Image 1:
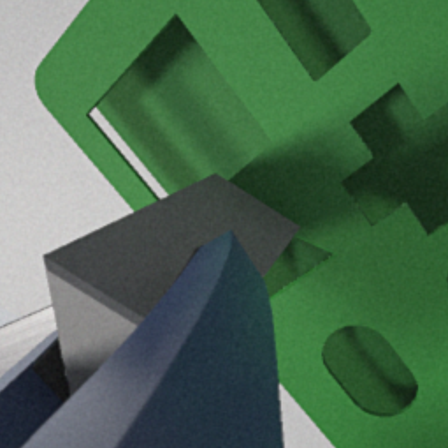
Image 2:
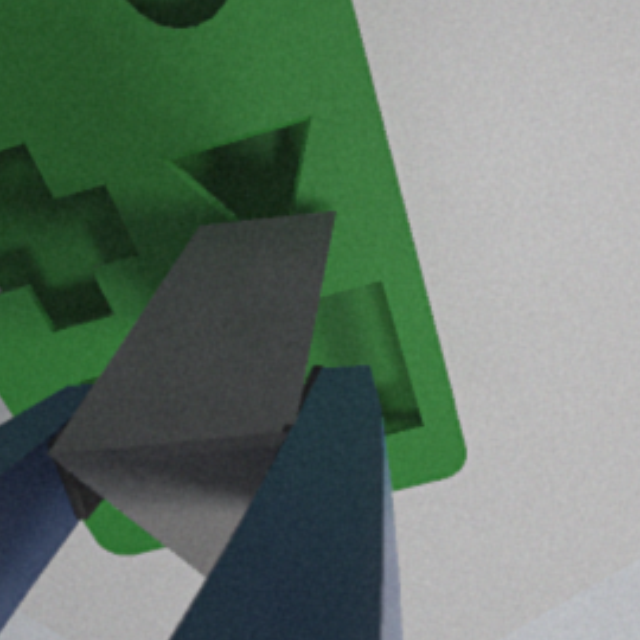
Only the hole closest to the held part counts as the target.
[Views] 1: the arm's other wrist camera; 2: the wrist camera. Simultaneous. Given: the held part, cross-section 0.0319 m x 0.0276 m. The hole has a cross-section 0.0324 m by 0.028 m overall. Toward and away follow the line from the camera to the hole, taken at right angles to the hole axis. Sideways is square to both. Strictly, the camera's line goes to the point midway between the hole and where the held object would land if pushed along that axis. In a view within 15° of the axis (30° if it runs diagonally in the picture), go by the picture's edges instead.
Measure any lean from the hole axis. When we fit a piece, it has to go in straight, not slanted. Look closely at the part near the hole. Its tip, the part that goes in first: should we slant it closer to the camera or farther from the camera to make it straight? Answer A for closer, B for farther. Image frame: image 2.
B

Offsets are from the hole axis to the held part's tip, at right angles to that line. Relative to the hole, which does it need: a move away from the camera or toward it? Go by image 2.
toward

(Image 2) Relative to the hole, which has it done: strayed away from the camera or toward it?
away

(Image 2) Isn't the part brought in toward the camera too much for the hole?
No

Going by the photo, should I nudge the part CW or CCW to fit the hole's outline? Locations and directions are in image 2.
Nudge it 9° CCW.

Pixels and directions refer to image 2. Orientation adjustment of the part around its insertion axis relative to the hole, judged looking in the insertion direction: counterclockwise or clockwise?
counterclockwise

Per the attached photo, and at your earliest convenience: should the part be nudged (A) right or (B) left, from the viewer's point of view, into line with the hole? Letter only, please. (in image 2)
B
